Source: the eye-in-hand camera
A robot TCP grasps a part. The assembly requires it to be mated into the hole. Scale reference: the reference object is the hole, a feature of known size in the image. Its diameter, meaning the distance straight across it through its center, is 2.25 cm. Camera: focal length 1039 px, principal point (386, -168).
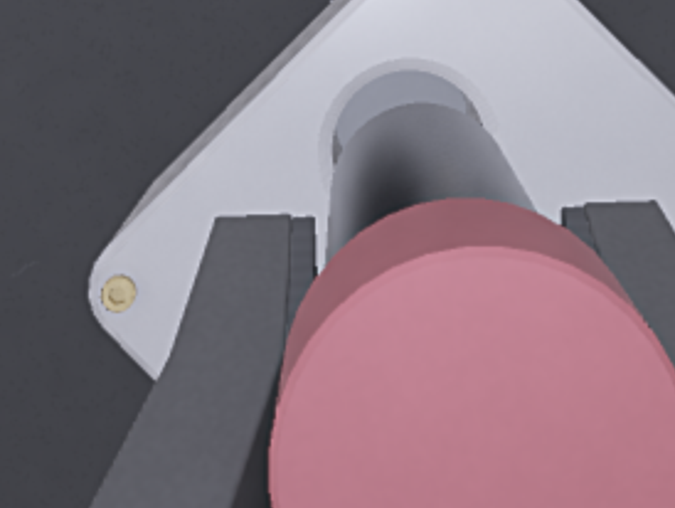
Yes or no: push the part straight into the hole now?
Yes. It's lined up and straight, so push it straight in.
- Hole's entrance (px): (410, 152)
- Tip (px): (421, 195)
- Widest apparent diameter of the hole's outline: 161 px
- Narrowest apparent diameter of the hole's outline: 156 px
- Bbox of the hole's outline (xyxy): [332, 72, 487, 232]
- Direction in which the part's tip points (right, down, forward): [-0.03, 0.06, 1.00]
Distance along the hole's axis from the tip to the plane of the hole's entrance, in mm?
Unclear when looking along the axis: roughly 9 to 26 mm. A look from the side would help.
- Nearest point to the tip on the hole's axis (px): (421, 196)
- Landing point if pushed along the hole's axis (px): (410, 151)
